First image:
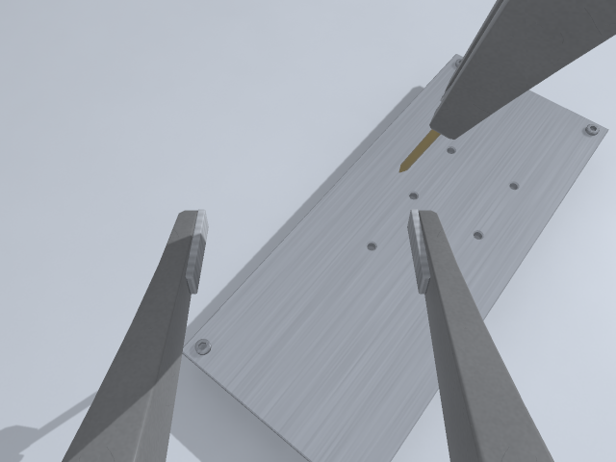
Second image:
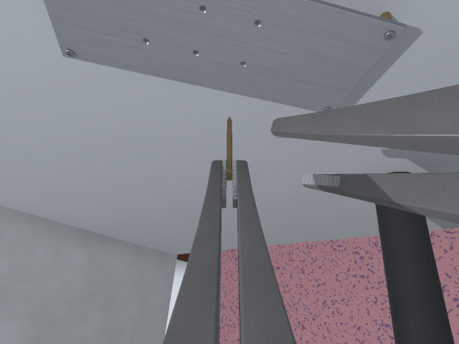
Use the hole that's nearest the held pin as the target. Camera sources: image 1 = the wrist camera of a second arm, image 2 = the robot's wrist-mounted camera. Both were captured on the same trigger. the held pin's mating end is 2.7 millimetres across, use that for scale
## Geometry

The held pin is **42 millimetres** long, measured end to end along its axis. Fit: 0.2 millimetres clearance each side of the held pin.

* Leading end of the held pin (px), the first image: [399, 172]
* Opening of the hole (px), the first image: [371, 246]
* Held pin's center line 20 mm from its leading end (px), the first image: [427, 141]
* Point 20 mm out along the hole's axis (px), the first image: [377, 217]
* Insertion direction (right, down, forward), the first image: [0.00, 0.50, 0.87]
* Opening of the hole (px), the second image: [243, 64]
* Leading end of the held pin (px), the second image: [229, 116]
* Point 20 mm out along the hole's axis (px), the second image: [241, 90]
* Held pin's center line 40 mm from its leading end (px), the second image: [229, 173]
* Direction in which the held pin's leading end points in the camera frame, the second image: [0.00, -0.73, 0.68]
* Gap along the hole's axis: 40.5 mm
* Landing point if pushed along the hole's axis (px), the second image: [235, 60]
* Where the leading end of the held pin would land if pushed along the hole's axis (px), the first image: [383, 238]

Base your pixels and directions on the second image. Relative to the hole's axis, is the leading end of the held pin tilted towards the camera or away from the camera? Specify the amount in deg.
Away, 16 degrees

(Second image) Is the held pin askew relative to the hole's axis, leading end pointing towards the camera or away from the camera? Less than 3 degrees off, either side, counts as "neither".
Away

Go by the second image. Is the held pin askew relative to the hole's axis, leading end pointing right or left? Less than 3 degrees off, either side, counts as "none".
Left

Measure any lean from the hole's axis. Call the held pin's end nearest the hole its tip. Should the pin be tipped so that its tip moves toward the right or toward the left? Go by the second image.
Its tip should move toward the right.

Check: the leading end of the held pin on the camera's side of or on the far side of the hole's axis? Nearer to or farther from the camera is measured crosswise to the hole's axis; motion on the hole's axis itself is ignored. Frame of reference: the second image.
Camera's side

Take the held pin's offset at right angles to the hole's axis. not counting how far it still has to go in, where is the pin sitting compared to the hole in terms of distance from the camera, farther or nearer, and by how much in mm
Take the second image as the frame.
nearer, 2.3 mm
